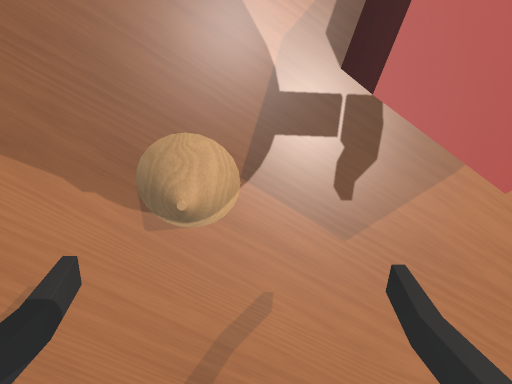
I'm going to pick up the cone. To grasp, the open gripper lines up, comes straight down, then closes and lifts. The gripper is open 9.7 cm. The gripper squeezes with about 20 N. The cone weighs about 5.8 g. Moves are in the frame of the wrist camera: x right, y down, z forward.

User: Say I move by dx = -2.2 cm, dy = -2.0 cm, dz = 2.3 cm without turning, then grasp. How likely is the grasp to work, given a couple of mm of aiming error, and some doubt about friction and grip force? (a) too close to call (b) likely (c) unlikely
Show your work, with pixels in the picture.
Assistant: Open fingertips: (44, 203) and (308, 211)
Their height above the table: 1.4 cm
Way in: clear.
The fingers overlap it by 0.6 cm from their tips.
They meet a corner or a slope.
That's too steep for friction to hold.
Answer: c
